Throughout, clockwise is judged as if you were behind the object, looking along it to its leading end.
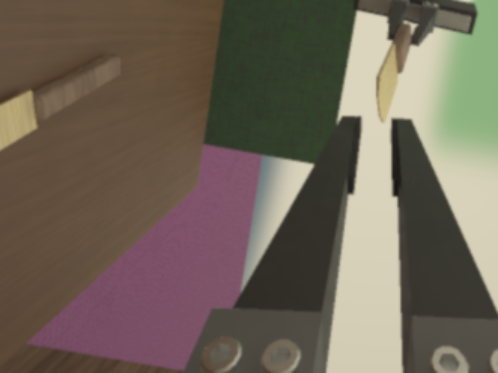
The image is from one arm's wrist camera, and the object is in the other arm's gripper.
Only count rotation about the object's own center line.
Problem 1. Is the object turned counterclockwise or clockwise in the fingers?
clockwise

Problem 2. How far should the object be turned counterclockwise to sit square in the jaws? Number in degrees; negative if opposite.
+16
